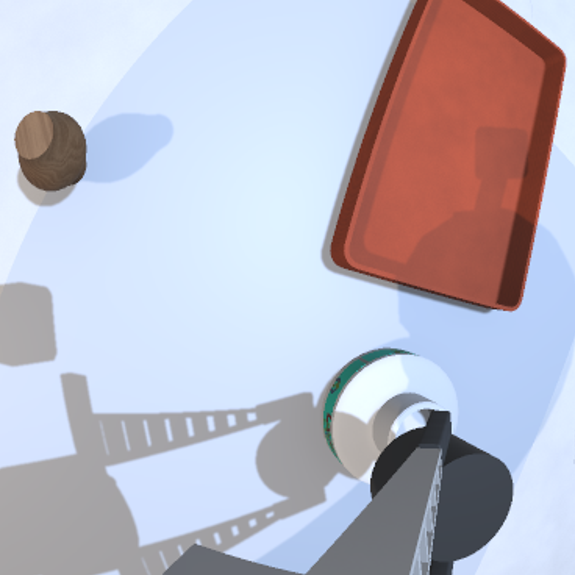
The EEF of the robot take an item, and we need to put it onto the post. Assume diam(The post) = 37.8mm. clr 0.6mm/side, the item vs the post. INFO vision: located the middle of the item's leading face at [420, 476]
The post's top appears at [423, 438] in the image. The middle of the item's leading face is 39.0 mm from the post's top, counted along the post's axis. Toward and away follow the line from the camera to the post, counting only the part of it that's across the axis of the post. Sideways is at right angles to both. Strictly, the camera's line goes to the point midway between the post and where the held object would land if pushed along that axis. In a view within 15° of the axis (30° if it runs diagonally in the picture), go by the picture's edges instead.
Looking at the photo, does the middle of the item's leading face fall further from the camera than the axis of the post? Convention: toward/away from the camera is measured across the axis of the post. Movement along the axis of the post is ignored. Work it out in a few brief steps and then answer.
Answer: Leading end at [420, 476], post at [423, 438]
Gap along the axis ≈ 39.0 mm
Pushed straight on, it lands at [376, 442]
Its miss has a component of 35.3 px nearer to the camera
Scale that way ≈ 1.73 px/mm
Offset = 35.3 / 1.73 = 20.4 mm
=> No

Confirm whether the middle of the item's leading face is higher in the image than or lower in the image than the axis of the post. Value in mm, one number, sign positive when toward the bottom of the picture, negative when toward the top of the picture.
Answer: 14.8

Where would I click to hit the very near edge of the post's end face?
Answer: [398, 419]

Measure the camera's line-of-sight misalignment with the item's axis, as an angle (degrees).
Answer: 40°

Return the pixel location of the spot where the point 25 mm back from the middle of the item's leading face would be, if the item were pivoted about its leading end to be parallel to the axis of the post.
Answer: [458, 504]
